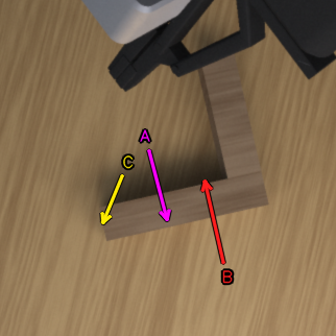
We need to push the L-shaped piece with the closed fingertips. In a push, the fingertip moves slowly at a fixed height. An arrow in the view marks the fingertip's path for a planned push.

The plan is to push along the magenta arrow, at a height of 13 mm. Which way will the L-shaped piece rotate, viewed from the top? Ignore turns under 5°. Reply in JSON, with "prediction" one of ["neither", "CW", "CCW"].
{"prediction": "CCW"}
